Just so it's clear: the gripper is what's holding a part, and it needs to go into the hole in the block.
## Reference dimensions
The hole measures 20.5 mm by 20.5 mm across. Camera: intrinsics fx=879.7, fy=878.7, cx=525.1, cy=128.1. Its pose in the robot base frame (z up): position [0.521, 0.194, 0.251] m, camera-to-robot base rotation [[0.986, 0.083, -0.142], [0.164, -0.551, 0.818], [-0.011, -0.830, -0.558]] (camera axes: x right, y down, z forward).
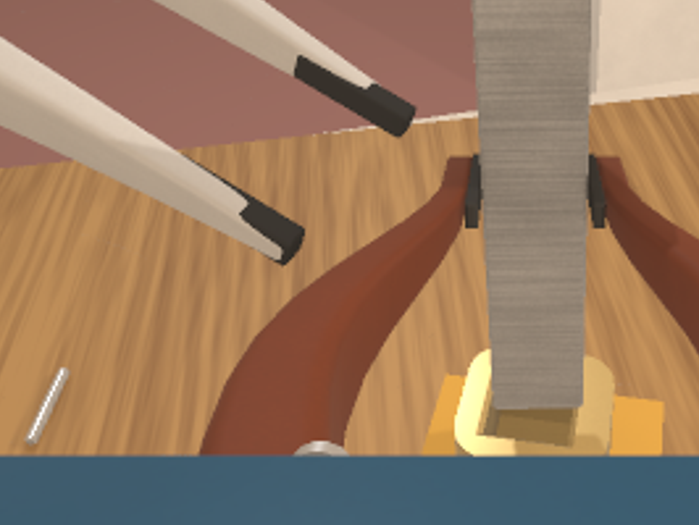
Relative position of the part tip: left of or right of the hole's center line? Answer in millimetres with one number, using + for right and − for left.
1.4

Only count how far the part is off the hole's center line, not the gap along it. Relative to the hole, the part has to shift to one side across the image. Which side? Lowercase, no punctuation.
left

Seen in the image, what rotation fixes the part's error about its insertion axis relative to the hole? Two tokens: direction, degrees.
clockwise 9

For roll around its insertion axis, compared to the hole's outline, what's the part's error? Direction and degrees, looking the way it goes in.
Counterclockwise 9°

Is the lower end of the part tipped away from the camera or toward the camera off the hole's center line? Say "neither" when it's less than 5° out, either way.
neither

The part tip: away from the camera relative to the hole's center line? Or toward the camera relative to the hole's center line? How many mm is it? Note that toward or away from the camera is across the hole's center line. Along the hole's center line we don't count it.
Toward, 5.3 mm

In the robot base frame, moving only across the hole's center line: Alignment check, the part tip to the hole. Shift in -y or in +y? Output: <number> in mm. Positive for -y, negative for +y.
-5.1

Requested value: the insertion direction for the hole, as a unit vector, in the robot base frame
[0.00, 0.00, -1.00]

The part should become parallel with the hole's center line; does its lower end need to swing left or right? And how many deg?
0°

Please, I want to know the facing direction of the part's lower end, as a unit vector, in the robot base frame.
[0.02, -0.06, -1.00]

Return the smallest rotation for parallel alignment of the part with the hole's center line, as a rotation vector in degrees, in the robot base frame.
[3, 1, 0]
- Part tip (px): (537, 374)
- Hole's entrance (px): (531, 401)
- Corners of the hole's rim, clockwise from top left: (498, 364), (578, 374), (568, 442), (482, 431)
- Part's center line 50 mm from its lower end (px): (534, 195)
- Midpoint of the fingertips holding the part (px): (534, 163)
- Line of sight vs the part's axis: 44°
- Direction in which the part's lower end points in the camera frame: [0.02, 0.86, 0.50]
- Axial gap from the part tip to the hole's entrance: 16.1 mm
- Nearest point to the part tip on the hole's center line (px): (531, 356)
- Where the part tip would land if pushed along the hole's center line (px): (537, 419)
